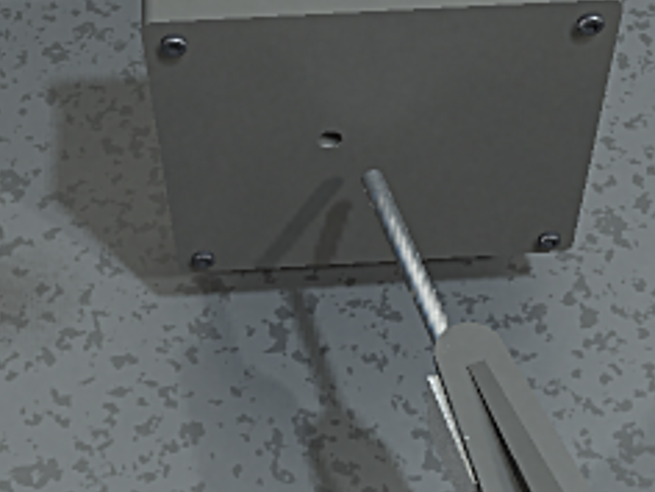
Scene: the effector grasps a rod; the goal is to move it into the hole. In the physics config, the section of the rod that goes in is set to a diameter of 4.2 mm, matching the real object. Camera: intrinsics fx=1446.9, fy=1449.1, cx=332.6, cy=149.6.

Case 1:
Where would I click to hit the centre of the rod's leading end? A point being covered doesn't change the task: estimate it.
(371, 177)

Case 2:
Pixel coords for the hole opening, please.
(330, 139)

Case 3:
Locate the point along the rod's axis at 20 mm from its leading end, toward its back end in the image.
(407, 257)

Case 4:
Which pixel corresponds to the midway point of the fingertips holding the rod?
(454, 355)

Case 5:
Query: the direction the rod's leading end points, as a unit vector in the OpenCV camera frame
[-0.30, -0.71, 0.64]

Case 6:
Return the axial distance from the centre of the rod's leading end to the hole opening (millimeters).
7.1

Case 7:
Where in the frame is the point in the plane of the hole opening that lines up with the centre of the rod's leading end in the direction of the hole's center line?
(368, 148)

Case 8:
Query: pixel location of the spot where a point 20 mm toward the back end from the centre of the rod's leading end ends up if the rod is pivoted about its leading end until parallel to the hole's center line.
(380, 265)

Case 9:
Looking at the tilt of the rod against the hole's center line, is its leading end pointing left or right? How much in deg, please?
14.3° left

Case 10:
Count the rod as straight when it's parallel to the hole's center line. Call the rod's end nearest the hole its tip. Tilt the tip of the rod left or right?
Right

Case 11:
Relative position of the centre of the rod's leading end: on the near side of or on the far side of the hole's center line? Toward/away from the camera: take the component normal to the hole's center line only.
far side

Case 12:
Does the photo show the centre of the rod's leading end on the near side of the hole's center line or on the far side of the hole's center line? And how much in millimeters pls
3.7 mm to the far side

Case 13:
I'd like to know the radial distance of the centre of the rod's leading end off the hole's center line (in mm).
8.1
